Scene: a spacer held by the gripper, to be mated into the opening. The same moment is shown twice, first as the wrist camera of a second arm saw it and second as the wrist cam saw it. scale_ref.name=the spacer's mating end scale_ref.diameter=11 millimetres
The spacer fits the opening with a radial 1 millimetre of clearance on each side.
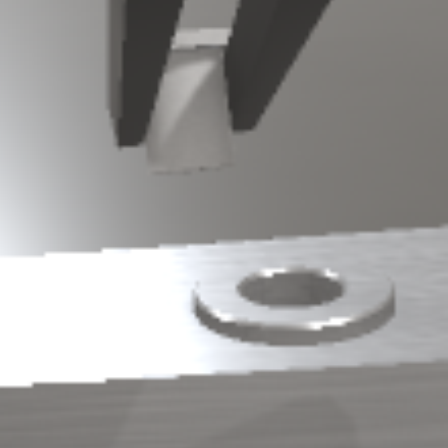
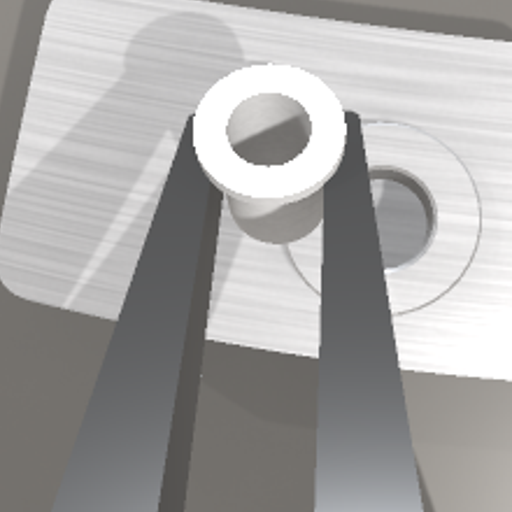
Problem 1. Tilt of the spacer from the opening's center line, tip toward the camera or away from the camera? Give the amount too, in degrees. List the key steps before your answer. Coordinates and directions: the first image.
If it were straight, the spacer would be seen about 72° from end-on
It's seen about 92° from end-on
Its back end leans 92 - 72 = 20° away from the camera, so its tip points toward the camera
=> 20° toward
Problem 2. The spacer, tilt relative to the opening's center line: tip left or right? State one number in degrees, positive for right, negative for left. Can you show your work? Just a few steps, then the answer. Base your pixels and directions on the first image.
Tip at [192, 170]
10 mm back along its center line: [182, 94]
If it were straight, that would be at [187, 96]
The difference has a component of 5.1 px left
At about 7.99 px/mm, that's 5.1 / 7.99 = 0.6 mm
Its back end leans asin(0.6 / 10) = 3° that way, so its tip points right
=> +3
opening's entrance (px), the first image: [291, 286]
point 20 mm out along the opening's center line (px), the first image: [284, 141]
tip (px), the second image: [278, 199]
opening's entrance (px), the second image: [381, 219]
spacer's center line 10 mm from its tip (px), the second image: [273, 160]
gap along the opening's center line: 17.3 mm
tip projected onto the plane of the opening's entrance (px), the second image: [289, 207]
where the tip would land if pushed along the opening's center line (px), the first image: [200, 293]
